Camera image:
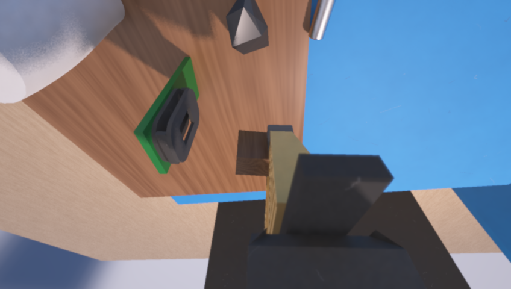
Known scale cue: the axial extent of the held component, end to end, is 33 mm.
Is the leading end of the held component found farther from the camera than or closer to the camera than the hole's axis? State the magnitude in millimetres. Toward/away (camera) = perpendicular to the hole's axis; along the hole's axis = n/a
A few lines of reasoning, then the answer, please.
Leading end at (237, 151), hole at (187, 125)
Gap along the axis ≈ 38.0 mm
Pushed straight in, it lands at (175, 150)
Its miss has a component of 11.9 px closer to the camera
Scale that way ≈ 0.59 px/mm
Offset = 11.9 / 0.59 = 20.2 mm
Answer: 20.2 mm closer
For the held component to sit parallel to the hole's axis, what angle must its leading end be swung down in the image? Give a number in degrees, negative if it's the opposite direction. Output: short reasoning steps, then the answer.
Leading end at (237, 151)
10 mm back along its center line: (253, 152)
If it were straight, that would be at (253, 151)
The difference has a component of 0.9 px down in the image
At about 1.61 px/mm, that's 0.9 / 1.61 = 0.6 mm
Its back end leans asin(0.6 / 10) = 3° that way, so its leading end points up in the image
Answer: 3
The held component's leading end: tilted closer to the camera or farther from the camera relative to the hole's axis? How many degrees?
6° closer
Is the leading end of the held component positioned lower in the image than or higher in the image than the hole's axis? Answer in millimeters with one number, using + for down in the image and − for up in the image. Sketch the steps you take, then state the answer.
Leading end at (237, 151), hole at (187, 125)
Gap along the axis ≈ 38.0 mm
Pushed straight in, it lands at (175, 150)
Its miss has a component of 24.8 px down in the image
Scale that way ≈ 1.5 px/mm
Offset = 24.8 / 1.5 = 16.5 mm
Answer: 16.5
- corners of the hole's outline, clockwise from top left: (189, 105), (194, 122), (185, 145), (179, 128)
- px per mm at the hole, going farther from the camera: 0.5
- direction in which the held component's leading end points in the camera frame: [-0.99, -0.08, -0.10]
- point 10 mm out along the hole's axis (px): (201, 125)
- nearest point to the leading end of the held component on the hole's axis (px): (240, 126)
